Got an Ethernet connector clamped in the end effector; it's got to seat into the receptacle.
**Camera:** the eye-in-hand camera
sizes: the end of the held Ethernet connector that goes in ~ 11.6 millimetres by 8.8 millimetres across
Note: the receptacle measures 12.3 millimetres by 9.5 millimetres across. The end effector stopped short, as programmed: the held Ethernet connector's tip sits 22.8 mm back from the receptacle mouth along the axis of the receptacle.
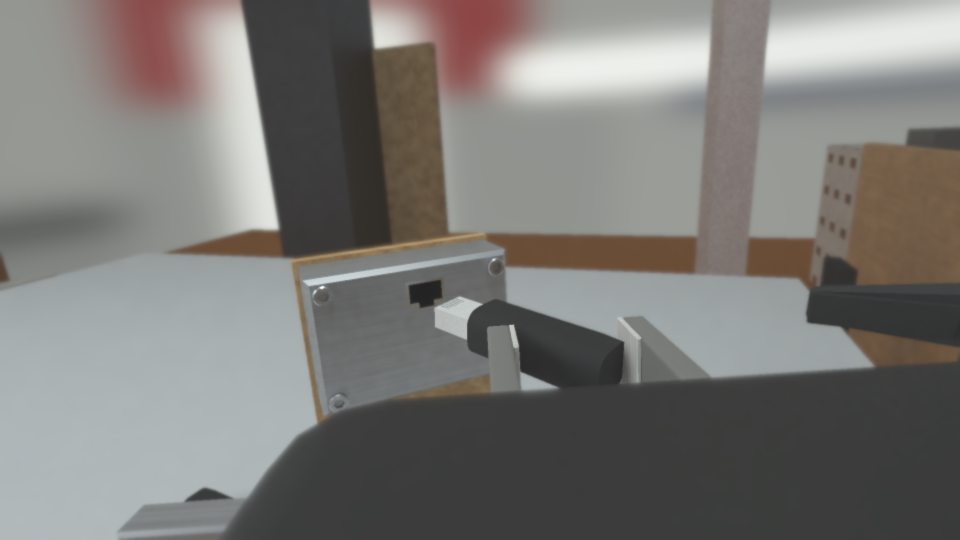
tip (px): (447, 311)
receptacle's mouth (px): (425, 291)
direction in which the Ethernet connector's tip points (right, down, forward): [-0.77, -0.22, 0.60]
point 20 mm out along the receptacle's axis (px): (444, 308)
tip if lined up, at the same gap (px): (447, 310)
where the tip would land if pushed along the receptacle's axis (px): (425, 292)

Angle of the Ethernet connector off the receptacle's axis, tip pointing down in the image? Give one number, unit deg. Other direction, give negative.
-4

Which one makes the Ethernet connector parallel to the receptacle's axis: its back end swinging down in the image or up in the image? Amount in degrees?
4 degrees up

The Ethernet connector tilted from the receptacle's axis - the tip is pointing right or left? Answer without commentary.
left

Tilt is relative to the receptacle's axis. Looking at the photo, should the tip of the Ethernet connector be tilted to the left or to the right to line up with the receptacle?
To the right.
